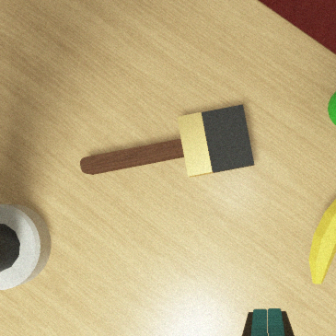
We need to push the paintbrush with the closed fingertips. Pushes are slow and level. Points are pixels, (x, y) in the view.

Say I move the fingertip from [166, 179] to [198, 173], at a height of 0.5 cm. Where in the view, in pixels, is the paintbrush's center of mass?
[187, 146]

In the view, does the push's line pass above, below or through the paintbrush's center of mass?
Below it

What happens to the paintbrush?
It slides, and turns counterclockwise by about 10° (seen from above).
